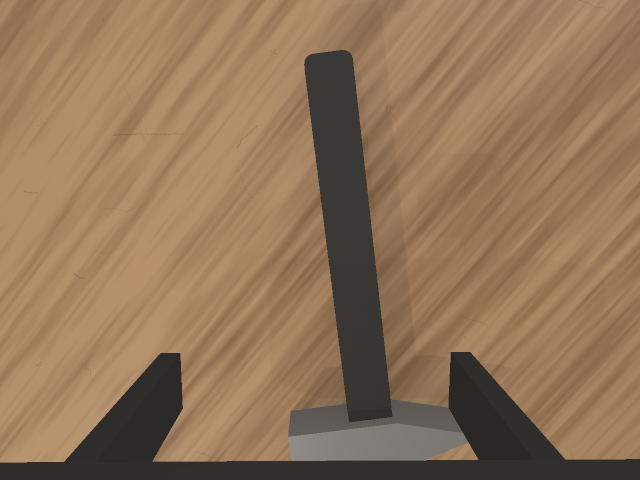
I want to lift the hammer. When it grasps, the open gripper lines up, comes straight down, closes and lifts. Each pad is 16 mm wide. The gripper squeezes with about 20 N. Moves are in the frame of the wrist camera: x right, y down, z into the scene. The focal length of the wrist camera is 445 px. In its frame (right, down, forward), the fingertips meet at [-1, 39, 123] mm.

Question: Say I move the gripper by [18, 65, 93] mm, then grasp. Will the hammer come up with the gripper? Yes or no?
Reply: No
